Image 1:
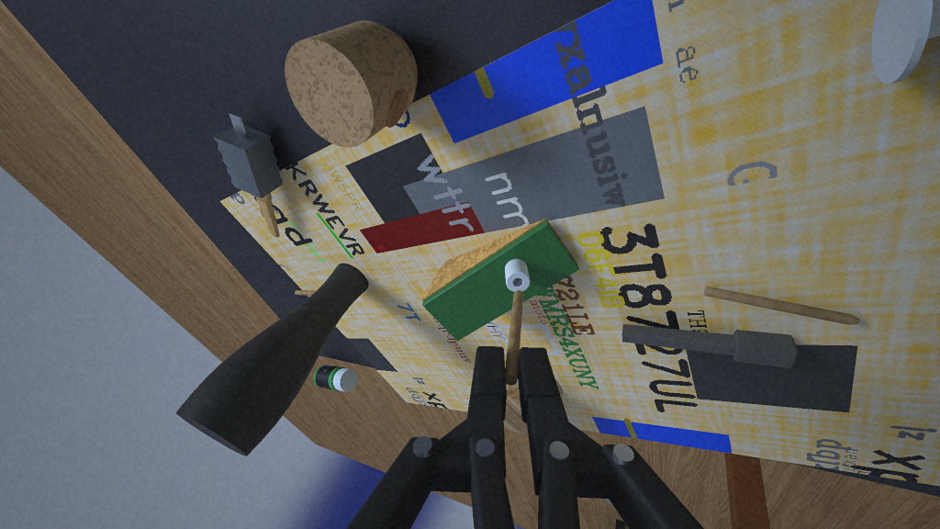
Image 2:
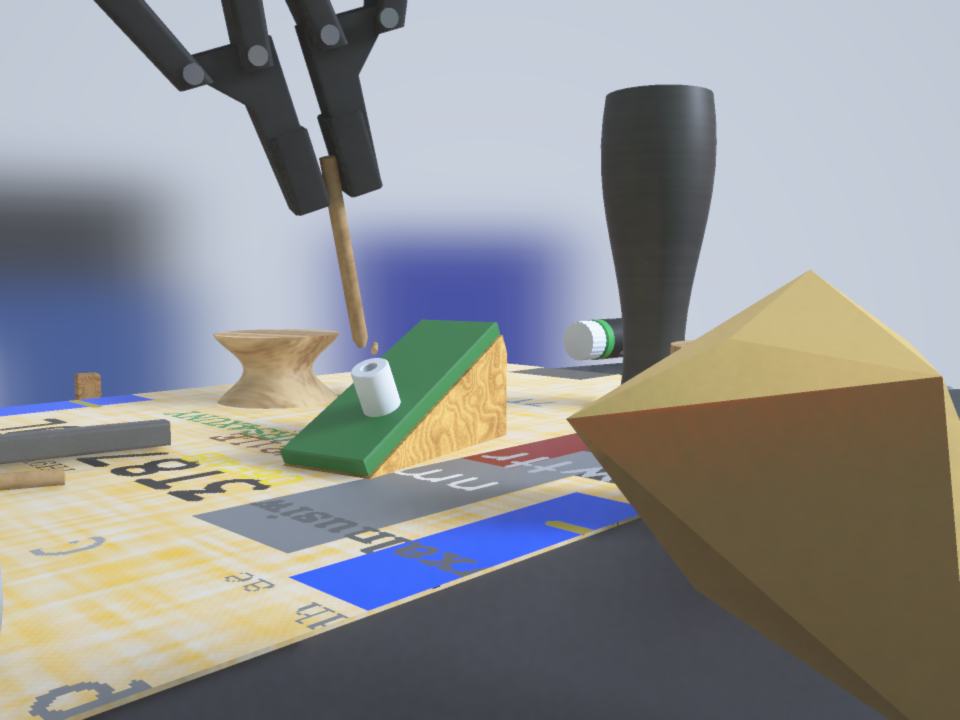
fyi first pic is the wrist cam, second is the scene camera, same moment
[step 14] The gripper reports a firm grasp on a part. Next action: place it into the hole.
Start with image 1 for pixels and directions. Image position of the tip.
(518, 292)

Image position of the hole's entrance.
(518, 282)

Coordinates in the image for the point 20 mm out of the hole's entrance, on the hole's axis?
(521, 307)

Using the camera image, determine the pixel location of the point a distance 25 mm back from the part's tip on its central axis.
(515, 326)

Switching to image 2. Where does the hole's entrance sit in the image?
(369, 367)

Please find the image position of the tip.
(361, 346)

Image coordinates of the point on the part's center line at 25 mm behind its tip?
(346, 260)

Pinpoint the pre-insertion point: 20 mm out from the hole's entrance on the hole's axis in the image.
(348, 303)

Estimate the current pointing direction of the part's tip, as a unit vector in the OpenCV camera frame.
[0.11, 0.90, 0.42]

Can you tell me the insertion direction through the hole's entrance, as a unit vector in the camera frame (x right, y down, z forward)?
[0.22, 0.86, 0.46]

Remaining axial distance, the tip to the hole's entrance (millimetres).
6.2 mm

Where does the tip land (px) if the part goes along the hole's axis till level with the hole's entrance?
(367, 365)

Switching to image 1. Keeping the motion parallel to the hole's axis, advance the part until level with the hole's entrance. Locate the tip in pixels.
(517, 284)

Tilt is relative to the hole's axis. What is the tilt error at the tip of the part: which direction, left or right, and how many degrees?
Right, 7°

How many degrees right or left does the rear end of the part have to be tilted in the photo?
7° right.

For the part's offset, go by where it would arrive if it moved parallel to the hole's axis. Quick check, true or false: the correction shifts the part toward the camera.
True

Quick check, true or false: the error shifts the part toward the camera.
False
